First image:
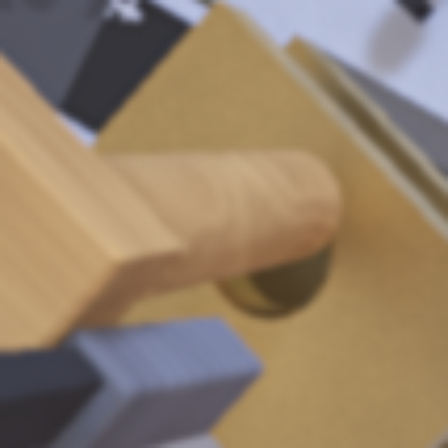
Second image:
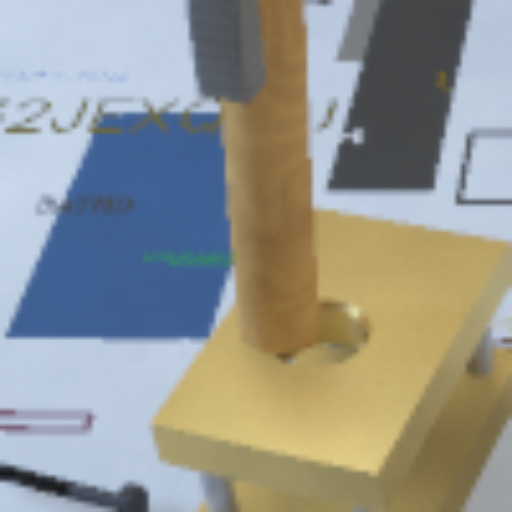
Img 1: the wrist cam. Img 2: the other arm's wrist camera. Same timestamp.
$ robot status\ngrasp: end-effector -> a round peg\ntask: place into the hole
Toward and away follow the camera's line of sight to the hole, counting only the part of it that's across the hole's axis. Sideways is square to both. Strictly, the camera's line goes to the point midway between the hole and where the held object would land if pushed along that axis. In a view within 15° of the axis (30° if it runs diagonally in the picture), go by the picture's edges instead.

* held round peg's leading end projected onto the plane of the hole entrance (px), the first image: [292, 205]
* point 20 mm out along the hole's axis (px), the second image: [301, 229]

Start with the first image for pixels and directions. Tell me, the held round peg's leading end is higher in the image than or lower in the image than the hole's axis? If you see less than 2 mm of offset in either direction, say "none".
higher

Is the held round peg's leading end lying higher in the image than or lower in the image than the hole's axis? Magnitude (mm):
5.8 mm higher

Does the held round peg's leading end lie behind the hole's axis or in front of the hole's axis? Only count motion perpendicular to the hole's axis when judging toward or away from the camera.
in front
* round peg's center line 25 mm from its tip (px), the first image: [205, 217]
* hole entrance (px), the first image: [269, 251]
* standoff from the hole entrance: 0.9 mm
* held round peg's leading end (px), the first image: [289, 204]
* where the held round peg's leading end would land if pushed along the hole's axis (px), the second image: [280, 334]
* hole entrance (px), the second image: [319, 333]
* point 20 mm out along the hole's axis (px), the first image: [192, 246]

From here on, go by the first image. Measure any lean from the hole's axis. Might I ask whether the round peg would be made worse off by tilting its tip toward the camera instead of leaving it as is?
No

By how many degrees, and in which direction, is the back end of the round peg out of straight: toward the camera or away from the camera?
4°, toward the camera
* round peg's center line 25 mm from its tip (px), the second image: [269, 188]
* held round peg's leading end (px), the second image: [279, 329]
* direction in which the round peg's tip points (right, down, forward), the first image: [0.23, -0.12, 0.97]

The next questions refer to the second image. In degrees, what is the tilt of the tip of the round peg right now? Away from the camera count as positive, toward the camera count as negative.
-5°

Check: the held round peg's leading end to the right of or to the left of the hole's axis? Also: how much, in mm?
6.0 mm left

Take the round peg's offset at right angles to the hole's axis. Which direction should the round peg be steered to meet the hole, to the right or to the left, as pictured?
It should be steered to the right.
